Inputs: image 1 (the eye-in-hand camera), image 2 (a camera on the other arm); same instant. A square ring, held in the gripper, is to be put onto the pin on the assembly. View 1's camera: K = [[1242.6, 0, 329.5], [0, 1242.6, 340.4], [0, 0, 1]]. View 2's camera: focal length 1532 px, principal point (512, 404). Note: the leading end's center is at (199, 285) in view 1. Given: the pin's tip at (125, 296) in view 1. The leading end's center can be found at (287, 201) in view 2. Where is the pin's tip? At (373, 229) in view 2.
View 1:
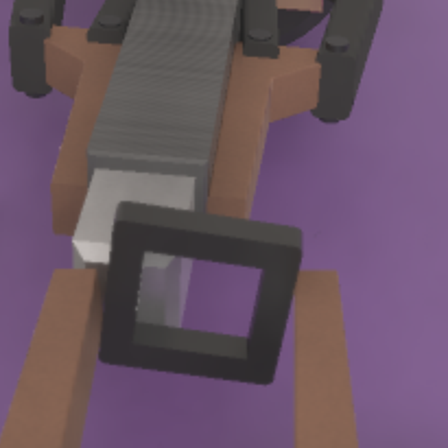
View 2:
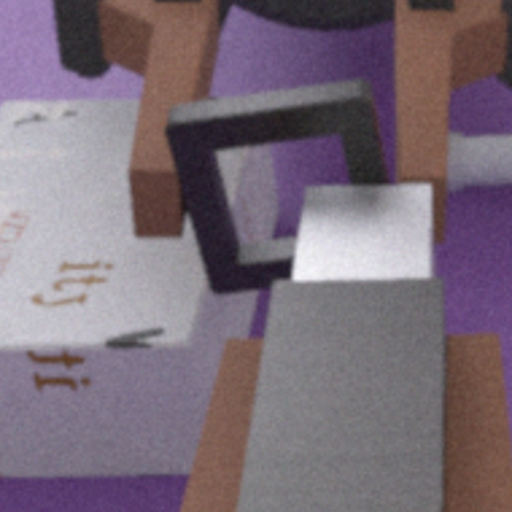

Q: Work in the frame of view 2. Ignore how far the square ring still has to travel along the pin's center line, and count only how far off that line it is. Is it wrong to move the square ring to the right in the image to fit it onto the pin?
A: No
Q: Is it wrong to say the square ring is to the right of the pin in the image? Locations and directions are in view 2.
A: Yes
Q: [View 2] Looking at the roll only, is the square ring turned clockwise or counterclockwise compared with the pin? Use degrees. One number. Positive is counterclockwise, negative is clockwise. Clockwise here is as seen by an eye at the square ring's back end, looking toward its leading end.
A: -6
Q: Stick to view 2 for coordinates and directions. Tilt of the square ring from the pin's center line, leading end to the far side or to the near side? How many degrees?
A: Near side, 2°
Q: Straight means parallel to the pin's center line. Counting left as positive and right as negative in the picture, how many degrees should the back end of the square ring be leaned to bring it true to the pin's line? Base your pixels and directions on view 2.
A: -2°
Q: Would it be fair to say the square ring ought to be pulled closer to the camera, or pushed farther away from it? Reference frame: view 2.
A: pushed
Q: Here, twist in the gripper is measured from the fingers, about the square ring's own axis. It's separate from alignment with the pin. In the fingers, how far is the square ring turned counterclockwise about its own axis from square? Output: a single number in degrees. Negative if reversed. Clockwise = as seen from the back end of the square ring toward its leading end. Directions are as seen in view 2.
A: -10
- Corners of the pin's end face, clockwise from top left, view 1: (84, 261), (165, 267), (164, 331), (87, 325)
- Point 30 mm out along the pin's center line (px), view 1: (91, 437)
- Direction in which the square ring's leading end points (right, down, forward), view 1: [-0.02, -0.65, 0.76]
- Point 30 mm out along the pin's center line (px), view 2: (382, 114)
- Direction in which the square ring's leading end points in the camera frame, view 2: [0.07, 0.61, -0.79]
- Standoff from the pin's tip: 1 mm
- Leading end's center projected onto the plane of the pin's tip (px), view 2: (286, 205)
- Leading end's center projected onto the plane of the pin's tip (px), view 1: (200, 281)
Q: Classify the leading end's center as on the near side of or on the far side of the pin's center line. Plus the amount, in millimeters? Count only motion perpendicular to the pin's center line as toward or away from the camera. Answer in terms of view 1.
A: Near side, 5 mm
